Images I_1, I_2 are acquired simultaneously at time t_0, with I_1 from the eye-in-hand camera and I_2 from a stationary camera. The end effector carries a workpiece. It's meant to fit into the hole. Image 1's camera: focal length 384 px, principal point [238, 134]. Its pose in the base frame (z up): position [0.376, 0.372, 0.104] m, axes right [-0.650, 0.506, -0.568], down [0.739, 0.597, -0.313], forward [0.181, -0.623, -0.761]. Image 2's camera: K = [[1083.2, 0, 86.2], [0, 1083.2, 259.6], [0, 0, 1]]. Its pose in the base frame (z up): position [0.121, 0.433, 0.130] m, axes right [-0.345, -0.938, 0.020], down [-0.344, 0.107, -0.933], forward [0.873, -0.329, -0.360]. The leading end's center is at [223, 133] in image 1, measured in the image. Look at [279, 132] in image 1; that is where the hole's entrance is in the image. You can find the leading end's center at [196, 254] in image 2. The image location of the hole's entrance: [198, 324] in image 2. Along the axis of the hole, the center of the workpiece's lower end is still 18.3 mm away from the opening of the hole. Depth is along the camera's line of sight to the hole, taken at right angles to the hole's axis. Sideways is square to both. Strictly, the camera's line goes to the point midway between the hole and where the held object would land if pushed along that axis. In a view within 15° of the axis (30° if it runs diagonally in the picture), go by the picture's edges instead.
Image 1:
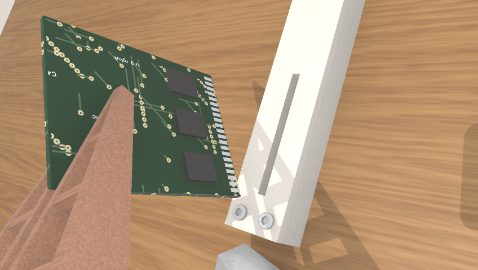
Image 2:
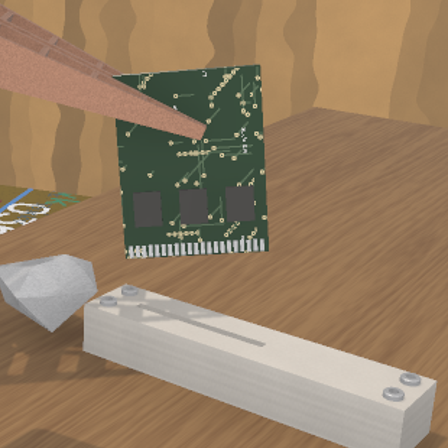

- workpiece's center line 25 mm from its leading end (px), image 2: [192, 174]
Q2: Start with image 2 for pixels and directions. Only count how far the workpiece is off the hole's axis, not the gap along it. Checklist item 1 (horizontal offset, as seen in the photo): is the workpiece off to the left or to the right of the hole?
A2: Left
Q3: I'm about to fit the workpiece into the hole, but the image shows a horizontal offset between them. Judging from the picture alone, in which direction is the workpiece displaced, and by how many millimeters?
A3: Left, 1.9 mm.
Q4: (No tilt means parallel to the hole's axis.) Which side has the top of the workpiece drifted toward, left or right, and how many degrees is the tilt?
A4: Left, 7°
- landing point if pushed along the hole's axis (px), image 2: [193, 309]
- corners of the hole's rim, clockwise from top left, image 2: [135, 306], [140, 303], [266, 343], [261, 347]
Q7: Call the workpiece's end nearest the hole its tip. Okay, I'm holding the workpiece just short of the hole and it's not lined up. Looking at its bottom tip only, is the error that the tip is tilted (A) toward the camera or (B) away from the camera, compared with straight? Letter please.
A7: A
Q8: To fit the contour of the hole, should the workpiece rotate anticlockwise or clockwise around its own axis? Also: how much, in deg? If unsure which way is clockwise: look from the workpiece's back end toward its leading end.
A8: clockwise, 32 deg
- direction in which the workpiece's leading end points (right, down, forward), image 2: [0.08, 0.98, 0.20]
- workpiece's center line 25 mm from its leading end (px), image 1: [161, 119]
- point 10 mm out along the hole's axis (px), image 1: [264, 122]
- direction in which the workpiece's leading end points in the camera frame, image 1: [0.66, 0.15, 0.73]
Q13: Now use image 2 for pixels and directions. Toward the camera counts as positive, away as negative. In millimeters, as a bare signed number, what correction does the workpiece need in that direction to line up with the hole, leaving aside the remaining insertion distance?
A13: 11.3
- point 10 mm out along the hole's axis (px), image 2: [200, 294]
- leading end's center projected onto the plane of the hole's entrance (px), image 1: [253, 149]
